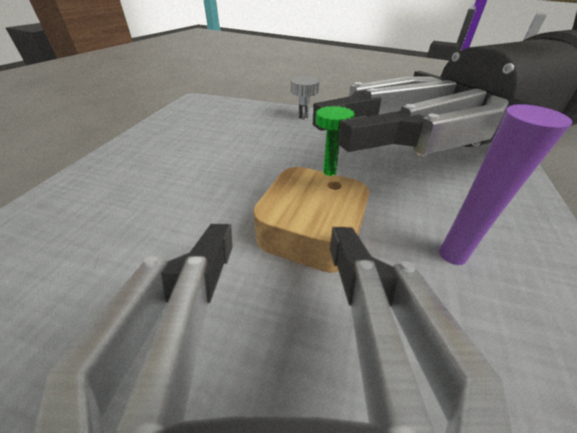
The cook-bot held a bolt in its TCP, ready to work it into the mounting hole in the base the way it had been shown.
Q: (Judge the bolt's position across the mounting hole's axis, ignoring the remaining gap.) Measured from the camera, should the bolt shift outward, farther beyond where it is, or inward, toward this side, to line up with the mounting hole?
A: Outward
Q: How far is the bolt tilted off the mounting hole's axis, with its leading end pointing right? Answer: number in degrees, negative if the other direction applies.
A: +1.7
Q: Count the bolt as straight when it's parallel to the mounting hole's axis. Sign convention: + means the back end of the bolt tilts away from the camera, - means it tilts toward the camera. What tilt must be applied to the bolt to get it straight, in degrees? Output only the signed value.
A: -2.6
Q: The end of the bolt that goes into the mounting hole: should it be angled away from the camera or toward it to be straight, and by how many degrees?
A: Away from the camera, 2.6°
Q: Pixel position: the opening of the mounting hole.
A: (334, 185)
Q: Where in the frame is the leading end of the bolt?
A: (329, 172)
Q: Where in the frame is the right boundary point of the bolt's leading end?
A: (336, 173)
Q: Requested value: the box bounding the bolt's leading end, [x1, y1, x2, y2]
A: [323, 169, 336, 176]
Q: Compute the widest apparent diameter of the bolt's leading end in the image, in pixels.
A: 13 px
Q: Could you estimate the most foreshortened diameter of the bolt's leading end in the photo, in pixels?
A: 7 px
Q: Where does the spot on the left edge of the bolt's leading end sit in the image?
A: (323, 172)
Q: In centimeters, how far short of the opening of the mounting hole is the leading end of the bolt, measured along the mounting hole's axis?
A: 1.03 cm
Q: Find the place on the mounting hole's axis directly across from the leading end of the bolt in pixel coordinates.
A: (336, 171)
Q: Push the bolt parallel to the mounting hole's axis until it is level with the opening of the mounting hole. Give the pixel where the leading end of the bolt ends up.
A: (328, 187)
